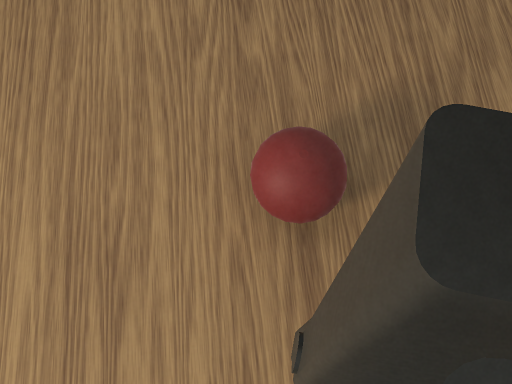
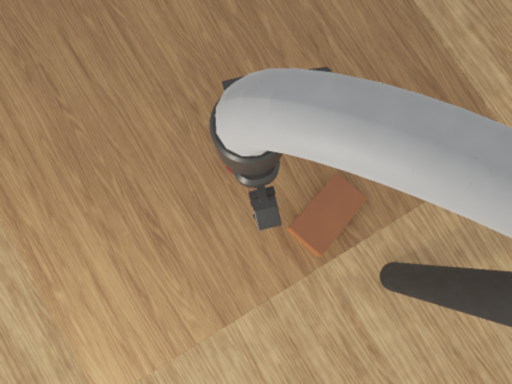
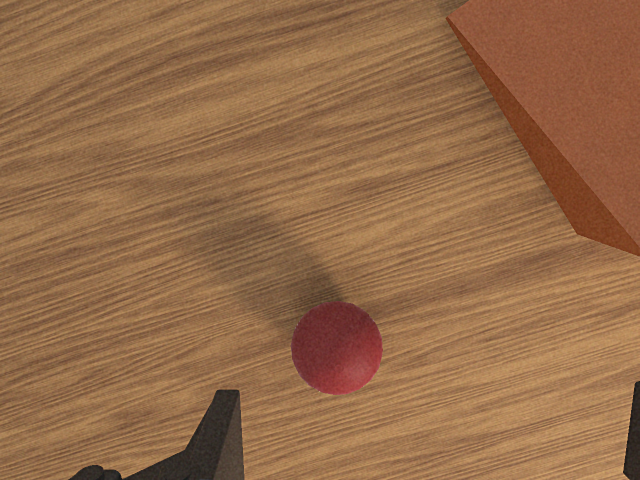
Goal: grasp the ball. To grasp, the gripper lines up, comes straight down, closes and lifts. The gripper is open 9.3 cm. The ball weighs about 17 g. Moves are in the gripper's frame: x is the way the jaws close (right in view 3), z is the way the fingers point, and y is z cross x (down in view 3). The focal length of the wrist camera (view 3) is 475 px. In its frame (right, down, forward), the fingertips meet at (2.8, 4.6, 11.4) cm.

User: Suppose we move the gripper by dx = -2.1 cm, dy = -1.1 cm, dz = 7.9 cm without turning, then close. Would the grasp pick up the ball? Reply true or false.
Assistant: false
